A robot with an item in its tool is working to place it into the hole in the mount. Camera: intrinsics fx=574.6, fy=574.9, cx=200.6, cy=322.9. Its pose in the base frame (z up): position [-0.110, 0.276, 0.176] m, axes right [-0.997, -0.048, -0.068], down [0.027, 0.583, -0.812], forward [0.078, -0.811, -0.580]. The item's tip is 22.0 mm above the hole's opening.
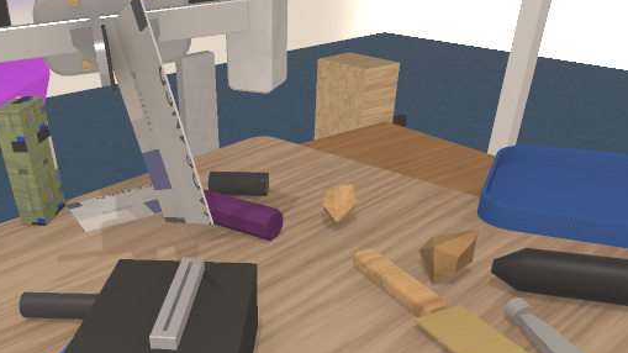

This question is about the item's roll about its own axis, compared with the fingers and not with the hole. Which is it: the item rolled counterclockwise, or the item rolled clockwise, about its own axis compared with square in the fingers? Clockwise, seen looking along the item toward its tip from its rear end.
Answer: counterclockwise
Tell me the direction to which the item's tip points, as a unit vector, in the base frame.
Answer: [-0.26, 0.25, -0.93]
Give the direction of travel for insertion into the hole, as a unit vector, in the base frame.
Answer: [0.00, 0.00, -1.00]
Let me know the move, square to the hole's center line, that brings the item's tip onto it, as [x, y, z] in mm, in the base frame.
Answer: [3.8, 22.6, 0.0]
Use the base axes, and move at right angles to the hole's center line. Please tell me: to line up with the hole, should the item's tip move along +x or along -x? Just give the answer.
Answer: +x
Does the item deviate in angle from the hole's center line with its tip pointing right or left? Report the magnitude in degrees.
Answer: right, 13°
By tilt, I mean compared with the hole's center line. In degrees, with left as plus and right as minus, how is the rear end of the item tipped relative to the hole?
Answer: +13°
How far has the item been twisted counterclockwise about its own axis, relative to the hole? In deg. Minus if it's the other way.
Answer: 38
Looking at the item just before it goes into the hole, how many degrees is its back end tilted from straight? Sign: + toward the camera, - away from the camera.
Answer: -17°
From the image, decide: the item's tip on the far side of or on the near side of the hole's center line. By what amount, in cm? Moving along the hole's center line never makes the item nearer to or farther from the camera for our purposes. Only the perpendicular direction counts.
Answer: far side, 2.19 cm
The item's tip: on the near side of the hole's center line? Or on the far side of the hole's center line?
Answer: far side
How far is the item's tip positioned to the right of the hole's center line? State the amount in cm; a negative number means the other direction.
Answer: 0.65
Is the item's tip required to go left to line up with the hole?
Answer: yes
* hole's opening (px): (179, 292)
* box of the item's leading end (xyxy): [166, 221, 212, 224]
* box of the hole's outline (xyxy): [162, 261, 193, 329]
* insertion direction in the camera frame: [0.07, 0.81, 0.58]
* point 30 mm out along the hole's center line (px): (172, 230)
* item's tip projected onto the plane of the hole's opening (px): (191, 266)
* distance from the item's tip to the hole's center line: 2.29 cm
